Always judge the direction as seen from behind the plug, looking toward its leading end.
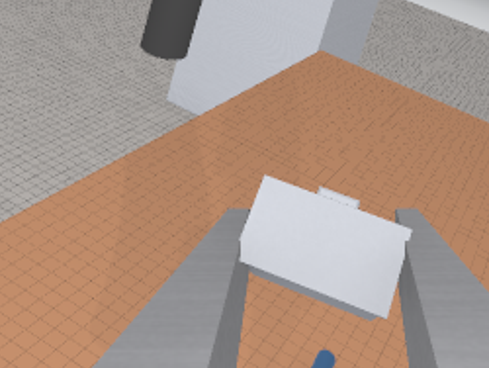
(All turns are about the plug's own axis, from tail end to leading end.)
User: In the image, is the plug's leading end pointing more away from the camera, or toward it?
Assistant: Away
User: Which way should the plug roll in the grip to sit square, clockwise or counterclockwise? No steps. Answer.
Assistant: Counterclockwise
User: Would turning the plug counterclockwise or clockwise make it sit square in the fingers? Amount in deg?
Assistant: Counterclockwise, 20°
